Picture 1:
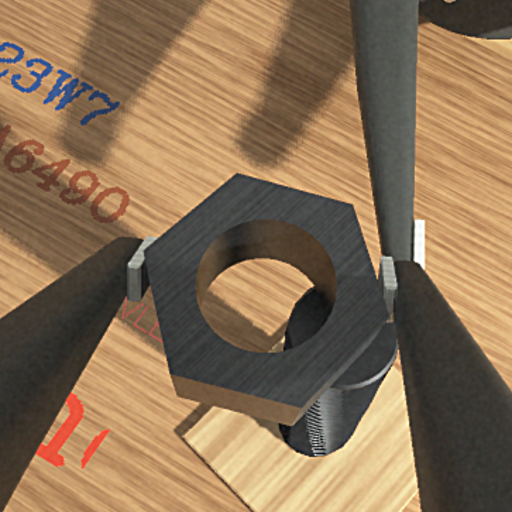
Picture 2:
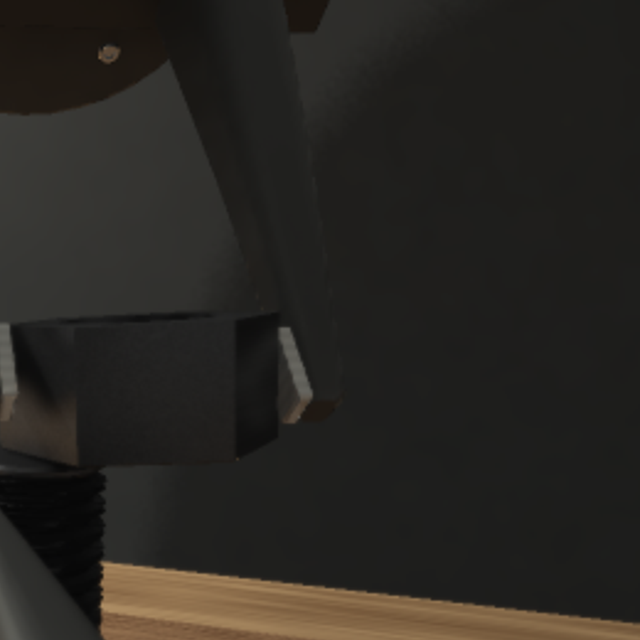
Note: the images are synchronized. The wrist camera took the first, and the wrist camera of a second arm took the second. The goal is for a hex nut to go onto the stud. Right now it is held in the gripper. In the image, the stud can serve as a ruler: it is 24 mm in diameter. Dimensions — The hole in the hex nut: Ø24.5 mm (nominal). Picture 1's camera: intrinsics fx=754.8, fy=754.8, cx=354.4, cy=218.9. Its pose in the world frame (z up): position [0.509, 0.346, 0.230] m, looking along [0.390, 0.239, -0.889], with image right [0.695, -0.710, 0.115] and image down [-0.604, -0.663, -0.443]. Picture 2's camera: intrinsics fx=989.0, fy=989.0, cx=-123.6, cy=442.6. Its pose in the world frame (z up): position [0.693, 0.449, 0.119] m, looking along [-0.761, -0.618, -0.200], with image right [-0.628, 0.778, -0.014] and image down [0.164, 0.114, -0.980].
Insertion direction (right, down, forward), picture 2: [0.01, 0.98, 0.20]
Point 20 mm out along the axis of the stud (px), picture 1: (355,296)
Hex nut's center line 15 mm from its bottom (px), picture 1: (265,293)
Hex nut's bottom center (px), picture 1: (262,316)

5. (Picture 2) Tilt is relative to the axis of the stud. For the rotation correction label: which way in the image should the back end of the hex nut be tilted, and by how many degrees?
Right, 3°
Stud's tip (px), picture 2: (35,453)
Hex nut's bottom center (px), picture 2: (137,444)
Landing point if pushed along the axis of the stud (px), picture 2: (136,452)
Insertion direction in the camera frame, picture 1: [-0.11, 0.44, 0.89]

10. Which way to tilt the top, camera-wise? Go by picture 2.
Toward the camera.

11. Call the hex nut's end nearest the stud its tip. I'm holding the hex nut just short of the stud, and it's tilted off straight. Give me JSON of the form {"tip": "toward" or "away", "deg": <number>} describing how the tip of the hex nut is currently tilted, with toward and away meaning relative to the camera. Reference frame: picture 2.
{"tip": "toward", "deg": 2}
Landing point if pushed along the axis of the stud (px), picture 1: (262,318)
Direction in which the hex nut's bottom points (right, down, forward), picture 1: [-0.15, 0.40, 0.91]
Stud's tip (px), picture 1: (344,331)

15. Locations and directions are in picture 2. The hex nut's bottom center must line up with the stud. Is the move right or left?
Left

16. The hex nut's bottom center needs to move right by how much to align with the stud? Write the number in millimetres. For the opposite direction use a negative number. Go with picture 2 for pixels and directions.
-16
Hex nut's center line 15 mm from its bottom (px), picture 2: (135,352)
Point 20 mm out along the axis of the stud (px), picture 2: (37,331)
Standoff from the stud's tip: 1 mm
